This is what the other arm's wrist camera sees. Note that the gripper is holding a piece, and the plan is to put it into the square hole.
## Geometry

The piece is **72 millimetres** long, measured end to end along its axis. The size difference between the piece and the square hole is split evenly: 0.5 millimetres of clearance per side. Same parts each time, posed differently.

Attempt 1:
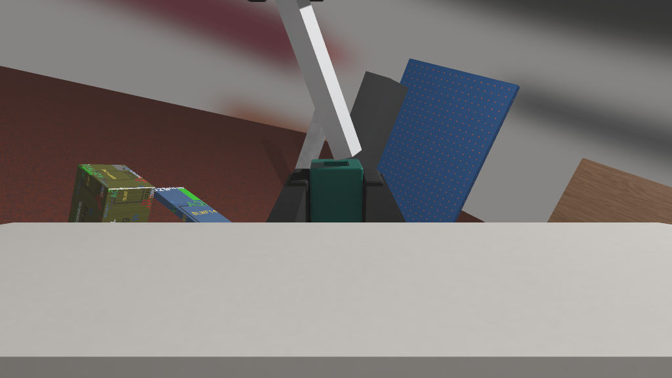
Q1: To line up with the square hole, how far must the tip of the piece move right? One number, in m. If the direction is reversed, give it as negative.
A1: -0.0044
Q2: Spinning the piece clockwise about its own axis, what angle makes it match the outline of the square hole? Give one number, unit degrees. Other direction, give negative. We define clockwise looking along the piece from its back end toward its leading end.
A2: -33
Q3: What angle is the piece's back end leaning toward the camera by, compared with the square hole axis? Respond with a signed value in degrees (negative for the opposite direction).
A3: 1

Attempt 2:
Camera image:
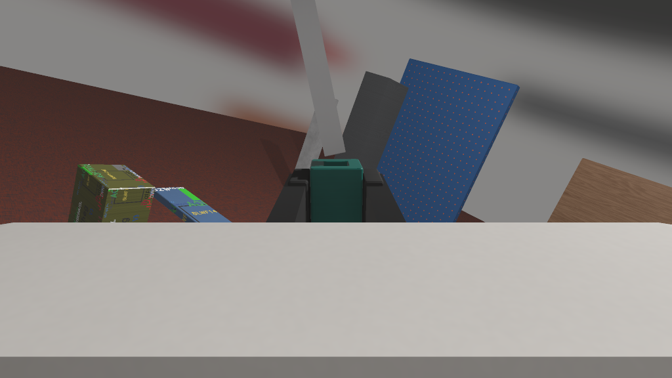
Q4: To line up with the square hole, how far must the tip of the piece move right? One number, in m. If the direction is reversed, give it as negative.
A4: 0.0004
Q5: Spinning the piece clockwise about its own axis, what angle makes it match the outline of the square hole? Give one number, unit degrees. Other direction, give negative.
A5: 1
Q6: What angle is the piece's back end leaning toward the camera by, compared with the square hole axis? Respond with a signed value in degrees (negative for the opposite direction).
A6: 1

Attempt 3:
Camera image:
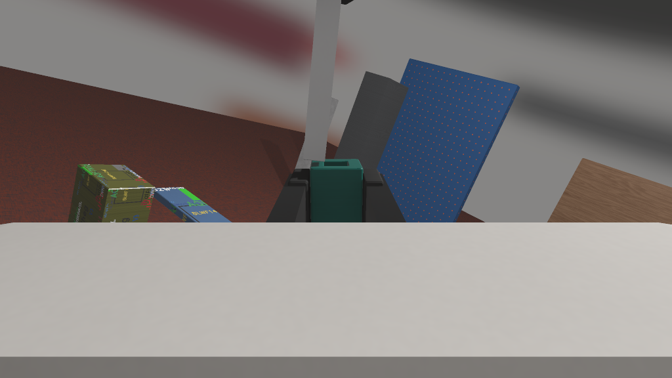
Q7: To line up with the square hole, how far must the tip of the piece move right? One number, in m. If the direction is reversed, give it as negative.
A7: 0.0074
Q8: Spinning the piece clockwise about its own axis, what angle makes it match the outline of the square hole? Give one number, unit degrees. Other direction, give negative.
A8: -1

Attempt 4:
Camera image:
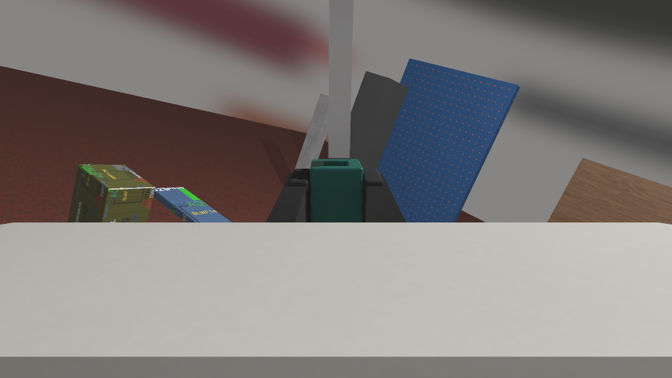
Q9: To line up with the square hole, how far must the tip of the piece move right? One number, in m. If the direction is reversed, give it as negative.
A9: -0.0010
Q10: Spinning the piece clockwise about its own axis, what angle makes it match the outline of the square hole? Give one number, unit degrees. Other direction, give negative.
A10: -1
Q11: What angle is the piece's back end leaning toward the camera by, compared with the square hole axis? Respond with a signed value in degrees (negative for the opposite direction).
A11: 3

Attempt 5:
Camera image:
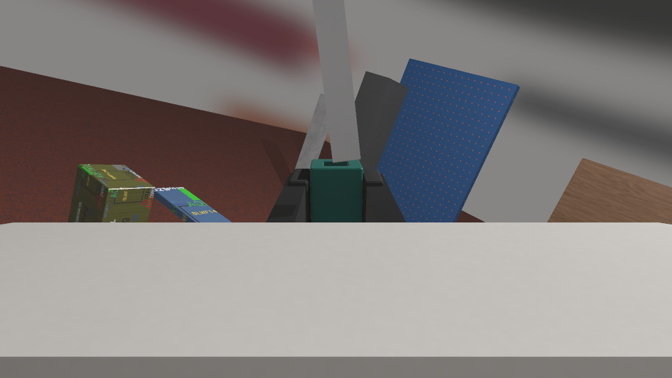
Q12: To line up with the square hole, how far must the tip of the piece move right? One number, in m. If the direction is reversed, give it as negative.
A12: -0.0031
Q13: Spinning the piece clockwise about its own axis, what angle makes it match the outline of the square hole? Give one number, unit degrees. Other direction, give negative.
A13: 0
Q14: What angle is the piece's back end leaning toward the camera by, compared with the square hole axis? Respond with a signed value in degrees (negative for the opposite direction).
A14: 0
